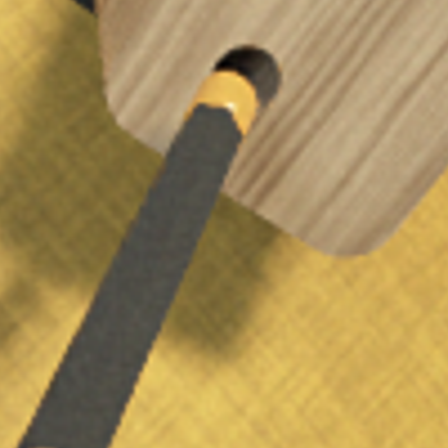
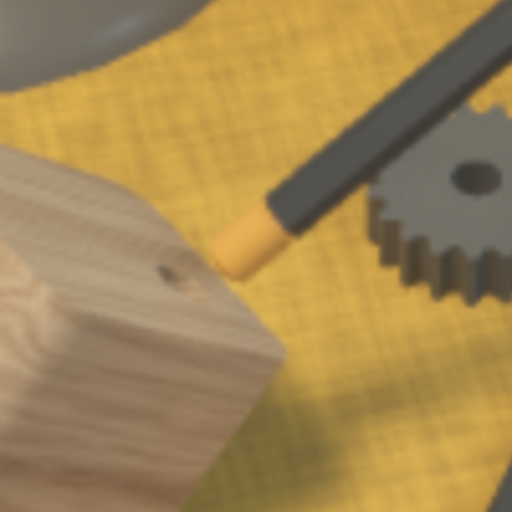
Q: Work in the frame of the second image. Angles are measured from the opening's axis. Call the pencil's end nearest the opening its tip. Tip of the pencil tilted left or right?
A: Left
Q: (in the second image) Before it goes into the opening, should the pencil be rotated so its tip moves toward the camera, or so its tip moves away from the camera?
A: It should be rotated so its tip moves toward the camera.
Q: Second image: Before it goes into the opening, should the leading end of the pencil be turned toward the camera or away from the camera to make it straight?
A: toward
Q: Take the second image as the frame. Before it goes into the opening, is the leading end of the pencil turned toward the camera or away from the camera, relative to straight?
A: away
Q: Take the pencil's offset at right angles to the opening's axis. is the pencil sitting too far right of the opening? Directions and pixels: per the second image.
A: yes
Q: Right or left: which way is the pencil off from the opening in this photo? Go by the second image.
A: It's off to the right.
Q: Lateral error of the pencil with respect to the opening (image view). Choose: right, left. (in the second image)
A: Right
